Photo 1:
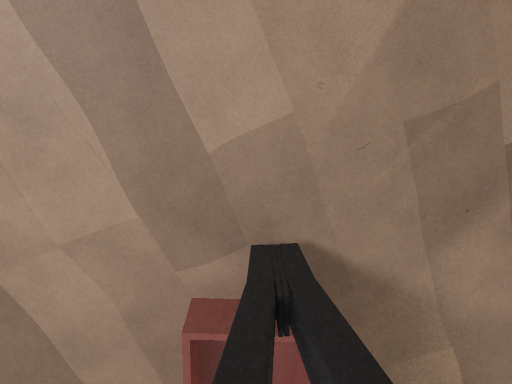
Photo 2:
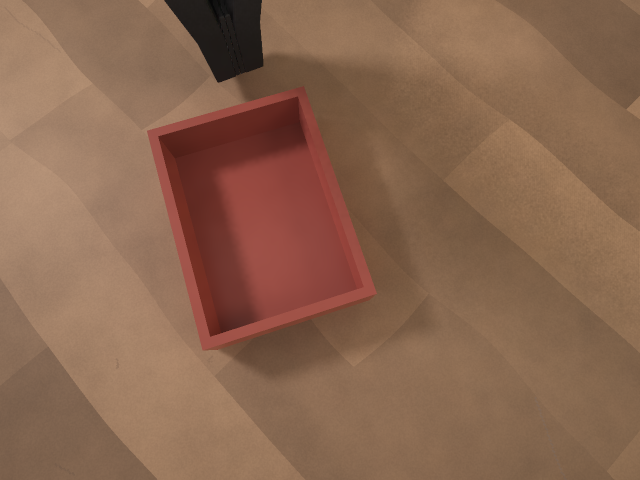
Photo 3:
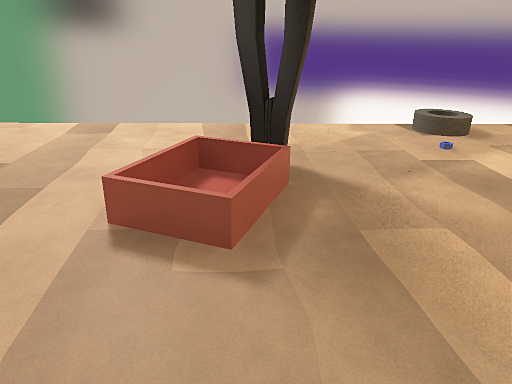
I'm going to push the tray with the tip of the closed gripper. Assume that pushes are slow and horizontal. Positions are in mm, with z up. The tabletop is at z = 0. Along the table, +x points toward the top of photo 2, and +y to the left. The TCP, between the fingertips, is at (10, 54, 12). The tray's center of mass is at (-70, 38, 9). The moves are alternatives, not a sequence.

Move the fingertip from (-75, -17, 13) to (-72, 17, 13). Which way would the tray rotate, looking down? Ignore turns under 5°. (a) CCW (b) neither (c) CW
b

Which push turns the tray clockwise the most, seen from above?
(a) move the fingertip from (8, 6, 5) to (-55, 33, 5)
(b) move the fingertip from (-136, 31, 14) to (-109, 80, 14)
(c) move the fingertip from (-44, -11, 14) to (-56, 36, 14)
(b)
